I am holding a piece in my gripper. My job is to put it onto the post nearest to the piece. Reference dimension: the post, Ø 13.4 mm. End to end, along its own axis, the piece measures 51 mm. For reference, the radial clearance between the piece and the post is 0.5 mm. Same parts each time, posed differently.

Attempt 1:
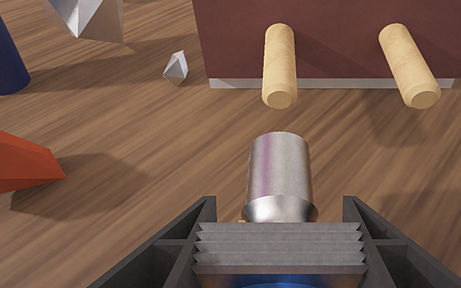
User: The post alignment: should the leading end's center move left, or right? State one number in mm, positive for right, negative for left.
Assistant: 0.0
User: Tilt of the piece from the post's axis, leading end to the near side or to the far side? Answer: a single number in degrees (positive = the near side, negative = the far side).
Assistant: 0
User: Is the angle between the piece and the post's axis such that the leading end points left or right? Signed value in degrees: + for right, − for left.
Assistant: 0
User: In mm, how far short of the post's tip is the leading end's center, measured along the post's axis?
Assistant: 23.1 mm

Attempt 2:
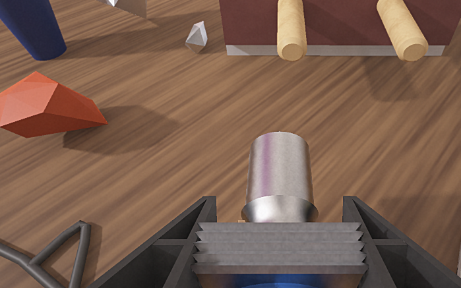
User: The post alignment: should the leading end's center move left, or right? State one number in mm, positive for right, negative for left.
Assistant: +5.4
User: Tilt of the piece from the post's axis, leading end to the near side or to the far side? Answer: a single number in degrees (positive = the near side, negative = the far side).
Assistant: -1
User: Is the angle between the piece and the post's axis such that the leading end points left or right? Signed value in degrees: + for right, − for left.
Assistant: 0
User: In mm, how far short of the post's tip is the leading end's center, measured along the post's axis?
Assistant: 53.5 mm

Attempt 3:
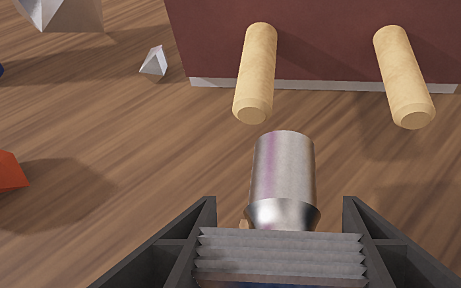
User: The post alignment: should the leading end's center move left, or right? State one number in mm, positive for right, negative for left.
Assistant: -11.4
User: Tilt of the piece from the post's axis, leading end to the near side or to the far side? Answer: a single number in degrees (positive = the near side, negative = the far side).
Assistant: 0
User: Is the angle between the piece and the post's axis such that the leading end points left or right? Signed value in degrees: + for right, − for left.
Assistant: 0
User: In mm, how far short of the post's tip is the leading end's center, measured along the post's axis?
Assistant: 10.0 mm

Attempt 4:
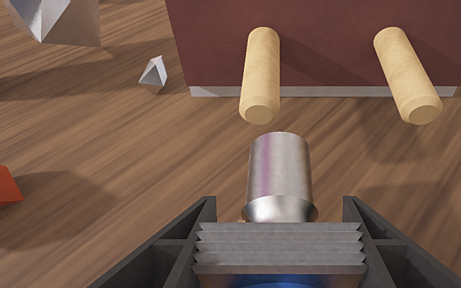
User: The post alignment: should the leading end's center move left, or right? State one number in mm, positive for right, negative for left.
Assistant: -7.0
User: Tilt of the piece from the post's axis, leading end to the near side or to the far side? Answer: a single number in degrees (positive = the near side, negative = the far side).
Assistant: 0
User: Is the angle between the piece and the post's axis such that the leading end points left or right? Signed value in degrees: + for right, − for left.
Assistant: 0
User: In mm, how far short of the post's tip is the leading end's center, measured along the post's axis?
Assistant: 9.3 mm

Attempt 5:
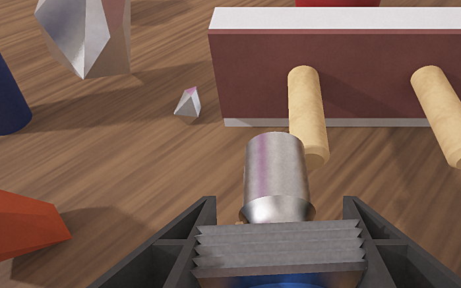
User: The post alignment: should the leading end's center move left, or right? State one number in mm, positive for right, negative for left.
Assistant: +11.4
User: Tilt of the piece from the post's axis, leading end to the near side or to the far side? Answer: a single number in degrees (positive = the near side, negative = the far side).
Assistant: 0
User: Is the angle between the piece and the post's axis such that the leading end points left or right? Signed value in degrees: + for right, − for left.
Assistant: -2
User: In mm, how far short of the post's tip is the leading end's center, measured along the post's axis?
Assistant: 0.5 mm

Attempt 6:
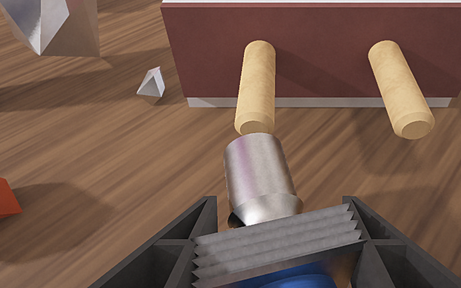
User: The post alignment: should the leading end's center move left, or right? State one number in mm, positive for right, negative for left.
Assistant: -0.2
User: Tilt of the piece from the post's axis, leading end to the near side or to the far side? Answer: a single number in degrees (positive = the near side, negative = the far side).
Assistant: -2
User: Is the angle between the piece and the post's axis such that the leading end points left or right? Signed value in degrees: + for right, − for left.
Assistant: -13
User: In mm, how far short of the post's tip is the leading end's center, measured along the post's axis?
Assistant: 7.7 mm

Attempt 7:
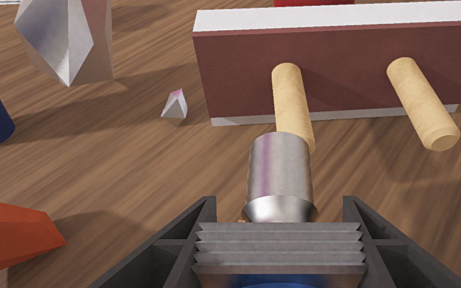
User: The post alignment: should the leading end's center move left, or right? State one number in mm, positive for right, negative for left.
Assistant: +5.9
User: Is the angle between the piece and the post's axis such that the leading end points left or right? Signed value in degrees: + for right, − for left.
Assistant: +4
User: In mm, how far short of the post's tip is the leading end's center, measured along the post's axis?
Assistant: 6.2 mm

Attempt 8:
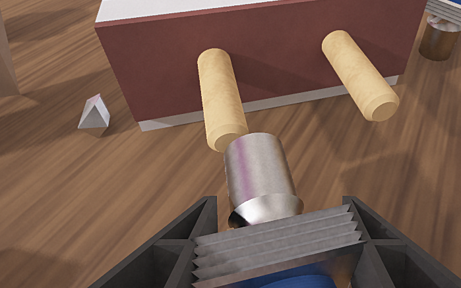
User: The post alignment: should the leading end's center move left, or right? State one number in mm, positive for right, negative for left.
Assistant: -6.7
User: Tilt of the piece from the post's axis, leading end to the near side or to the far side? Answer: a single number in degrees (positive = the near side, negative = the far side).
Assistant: 0
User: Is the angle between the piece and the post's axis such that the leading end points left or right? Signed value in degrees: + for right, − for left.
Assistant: +2
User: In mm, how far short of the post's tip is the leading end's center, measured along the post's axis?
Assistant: 3.0 mm
